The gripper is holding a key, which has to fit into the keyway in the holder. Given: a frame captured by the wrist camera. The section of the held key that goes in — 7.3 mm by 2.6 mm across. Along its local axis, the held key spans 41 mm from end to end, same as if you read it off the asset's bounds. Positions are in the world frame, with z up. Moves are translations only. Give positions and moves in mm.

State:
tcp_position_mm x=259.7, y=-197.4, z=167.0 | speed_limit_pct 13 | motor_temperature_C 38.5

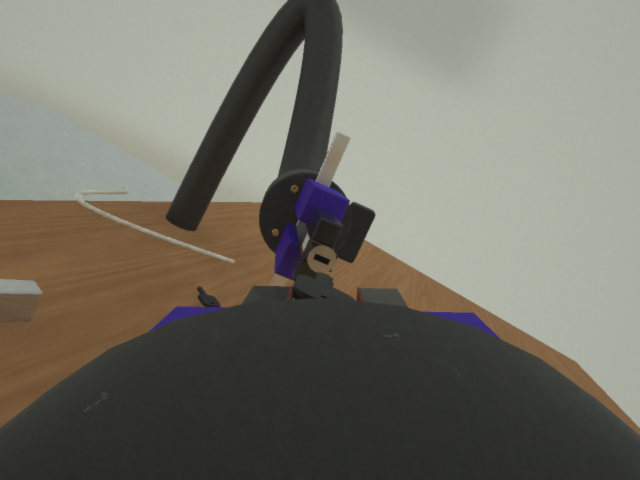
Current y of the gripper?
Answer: -197.4
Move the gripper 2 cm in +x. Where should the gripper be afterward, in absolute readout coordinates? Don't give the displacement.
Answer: x=279.7, y=-197.4, z=167.0
